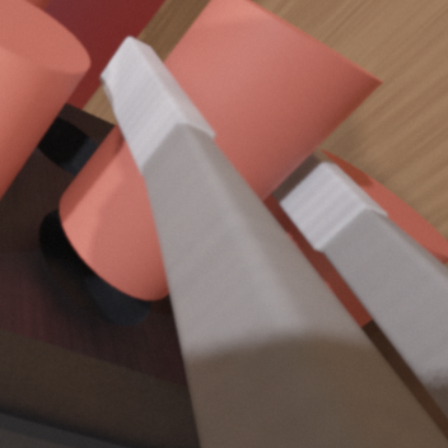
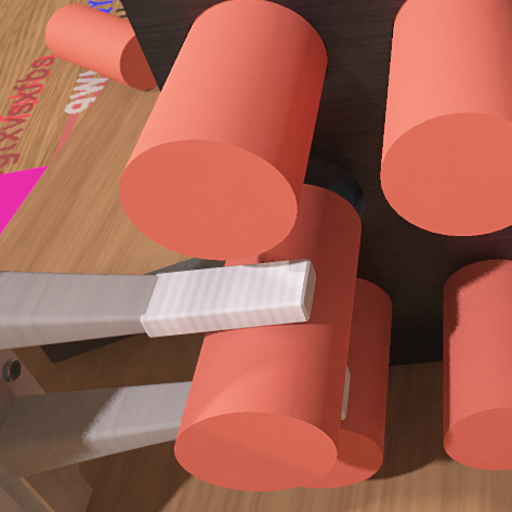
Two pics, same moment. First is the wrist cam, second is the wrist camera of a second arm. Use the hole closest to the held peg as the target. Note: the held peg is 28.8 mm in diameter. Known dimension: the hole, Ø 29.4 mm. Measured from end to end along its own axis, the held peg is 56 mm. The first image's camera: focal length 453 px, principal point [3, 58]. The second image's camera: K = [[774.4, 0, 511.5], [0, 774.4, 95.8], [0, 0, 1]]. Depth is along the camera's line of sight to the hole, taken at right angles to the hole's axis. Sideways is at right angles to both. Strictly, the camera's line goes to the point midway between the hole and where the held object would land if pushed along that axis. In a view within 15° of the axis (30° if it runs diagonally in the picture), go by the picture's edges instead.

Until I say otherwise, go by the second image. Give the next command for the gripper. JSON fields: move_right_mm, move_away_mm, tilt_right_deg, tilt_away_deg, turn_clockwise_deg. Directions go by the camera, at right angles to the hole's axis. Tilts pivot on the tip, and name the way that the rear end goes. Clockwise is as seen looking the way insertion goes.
{"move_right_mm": -0.1, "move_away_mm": -0.1, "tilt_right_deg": 0, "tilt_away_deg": 0, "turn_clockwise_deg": 0}
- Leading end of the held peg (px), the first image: [116, 236]
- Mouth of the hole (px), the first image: [95, 260]
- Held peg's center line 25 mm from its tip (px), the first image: [186, 155]
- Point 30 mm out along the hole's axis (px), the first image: [175, 167]
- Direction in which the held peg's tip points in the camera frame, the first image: [-0.47, 0.80, 0.38]
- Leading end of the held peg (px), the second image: [300, 226]
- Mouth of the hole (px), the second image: [304, 201]
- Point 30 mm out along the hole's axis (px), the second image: [285, 300]
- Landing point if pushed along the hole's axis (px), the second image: [305, 201]
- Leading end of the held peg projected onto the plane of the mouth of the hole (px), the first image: [95, 260]

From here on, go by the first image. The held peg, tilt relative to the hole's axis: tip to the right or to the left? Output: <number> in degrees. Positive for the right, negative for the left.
0
